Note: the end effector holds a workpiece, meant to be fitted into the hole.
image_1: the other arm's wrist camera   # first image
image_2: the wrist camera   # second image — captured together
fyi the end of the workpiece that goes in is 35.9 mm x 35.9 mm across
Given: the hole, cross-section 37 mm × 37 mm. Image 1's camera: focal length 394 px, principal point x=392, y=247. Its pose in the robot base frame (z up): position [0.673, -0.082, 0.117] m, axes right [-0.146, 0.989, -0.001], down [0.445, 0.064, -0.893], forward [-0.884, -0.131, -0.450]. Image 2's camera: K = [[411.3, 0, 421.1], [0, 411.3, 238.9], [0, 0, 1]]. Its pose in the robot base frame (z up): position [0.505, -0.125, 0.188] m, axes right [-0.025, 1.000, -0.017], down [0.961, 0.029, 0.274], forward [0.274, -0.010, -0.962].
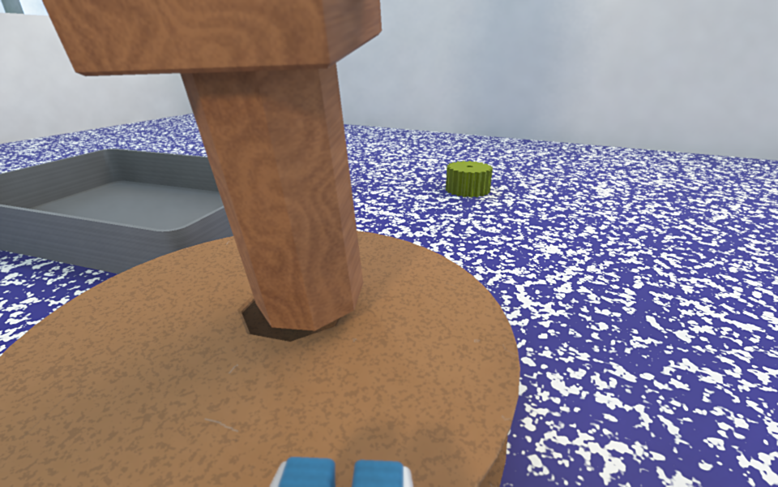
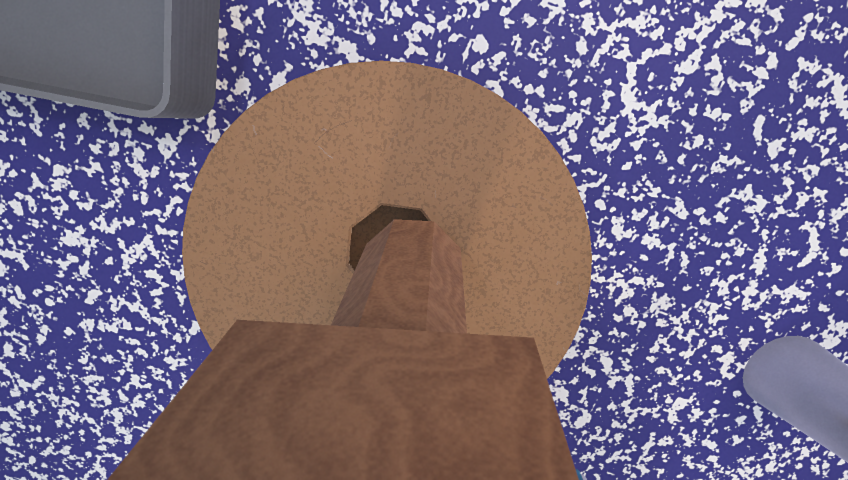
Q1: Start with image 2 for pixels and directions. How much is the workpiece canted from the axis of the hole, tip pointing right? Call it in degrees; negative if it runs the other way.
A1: +1
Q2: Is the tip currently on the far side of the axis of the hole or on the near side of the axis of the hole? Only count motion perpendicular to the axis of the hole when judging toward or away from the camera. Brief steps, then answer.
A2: Image 2: tip at x=412, y=263, hole at x=395, y=252
Image 1: tip at x=310, y=293, hole at x=295, y=305
Let g be the gap along the axis, d the offset away from image 2's camera, and s the offset to the right in image 2
s ≈ 7.6 mm
In image 2 it looks 2.4 mm out along the axis: 0.32 g + 0.95 d - 0.07 s = 2.4
In image 1 it looks 3.4 mm out along the axis: 0.83 g - 0.46 d - 0.31 s = 3.4
Solving: g = 7.3 mm, d = 0.6 mm
So: Far side
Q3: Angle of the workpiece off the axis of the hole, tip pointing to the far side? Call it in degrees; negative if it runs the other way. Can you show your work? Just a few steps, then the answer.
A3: Tip at x=412, y=263
50 mm back along its center line: x=399, y=345
If it were straight, that would be at x=406, y=325
The difference has a component of 22.2 px to the far side
At about 3.29 px/mm, that's 22.2 / 3.29 = 6.7 mm
Its rear end leans asin(6.7 / 50) = 8° that way, so its tip points to the near side
So: -8
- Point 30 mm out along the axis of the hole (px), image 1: x=285, y=232
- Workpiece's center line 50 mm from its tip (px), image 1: x=281, y=162
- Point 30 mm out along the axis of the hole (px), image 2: x=388, y=280
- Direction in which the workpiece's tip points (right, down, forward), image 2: [0.06, -0.40, 0.92]
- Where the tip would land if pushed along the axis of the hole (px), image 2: x=413, y=257
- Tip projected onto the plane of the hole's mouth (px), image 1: x=312, y=309
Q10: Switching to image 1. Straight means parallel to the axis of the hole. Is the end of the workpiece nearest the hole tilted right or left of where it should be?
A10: right
